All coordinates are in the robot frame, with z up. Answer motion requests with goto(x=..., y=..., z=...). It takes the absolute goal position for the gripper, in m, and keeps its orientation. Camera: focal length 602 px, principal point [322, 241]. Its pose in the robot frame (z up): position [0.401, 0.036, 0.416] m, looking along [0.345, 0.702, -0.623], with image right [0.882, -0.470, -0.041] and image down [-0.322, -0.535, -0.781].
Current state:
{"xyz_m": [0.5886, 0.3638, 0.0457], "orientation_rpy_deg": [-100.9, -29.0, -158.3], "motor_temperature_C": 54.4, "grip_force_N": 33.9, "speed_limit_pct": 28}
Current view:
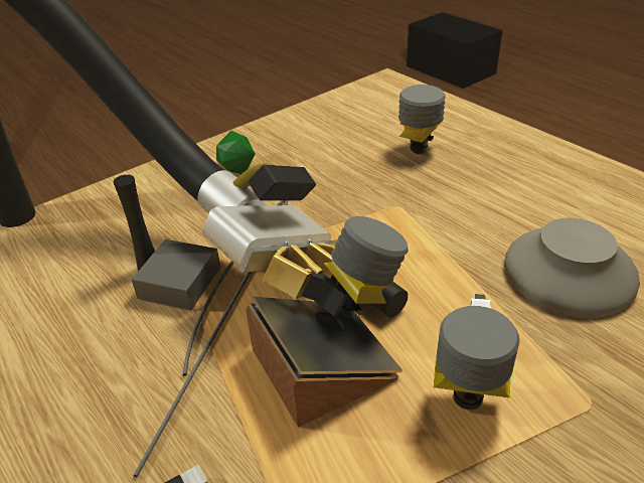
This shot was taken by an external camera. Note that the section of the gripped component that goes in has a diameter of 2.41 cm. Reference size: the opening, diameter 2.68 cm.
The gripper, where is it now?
[0.5886, 0.3638, 0.0457]

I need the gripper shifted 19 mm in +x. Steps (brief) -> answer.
Now at [0.5886, 0.3638, 0.0457]
Move by [0.0190, 0.0000, 0.0000]
x: 0.5886 + 0.0190 = 0.6076
y: 0.3638 + 0.0000 = 0.3638
z: 0.0457 + 0.0000 = 0.0457
Answer: goto(x=0.6076, y=0.3638, z=0.0457)
